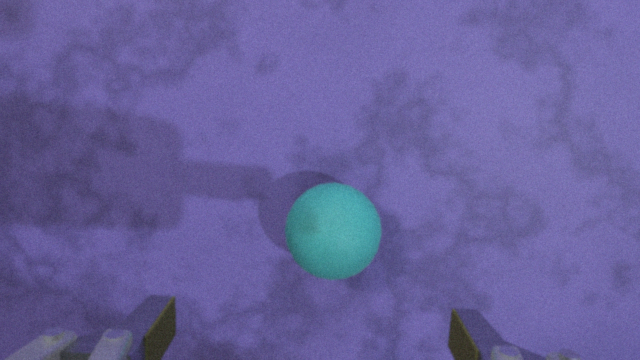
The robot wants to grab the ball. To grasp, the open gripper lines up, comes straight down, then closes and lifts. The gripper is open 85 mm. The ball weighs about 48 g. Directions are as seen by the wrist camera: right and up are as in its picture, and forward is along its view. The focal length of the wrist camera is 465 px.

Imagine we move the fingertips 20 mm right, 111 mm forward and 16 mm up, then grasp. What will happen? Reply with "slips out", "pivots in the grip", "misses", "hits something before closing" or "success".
success
